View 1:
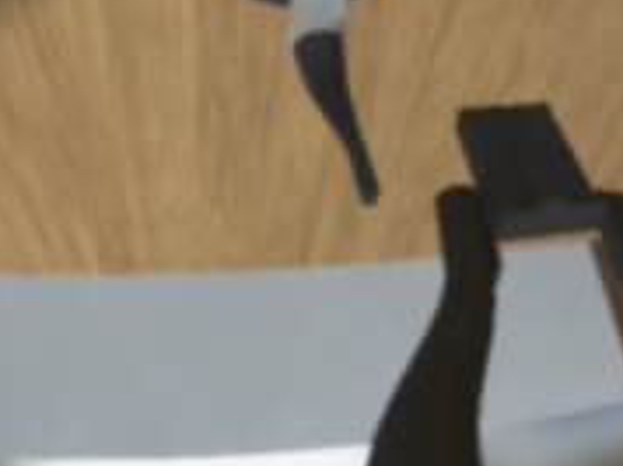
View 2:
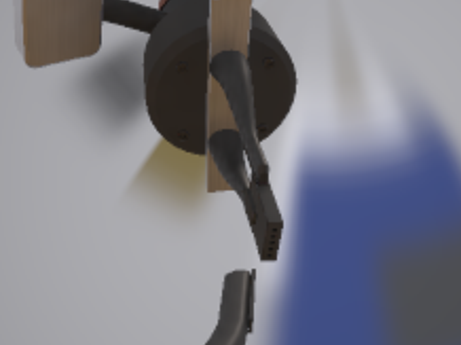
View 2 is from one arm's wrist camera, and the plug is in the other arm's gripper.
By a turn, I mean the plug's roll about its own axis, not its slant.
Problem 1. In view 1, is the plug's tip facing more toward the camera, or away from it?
Away
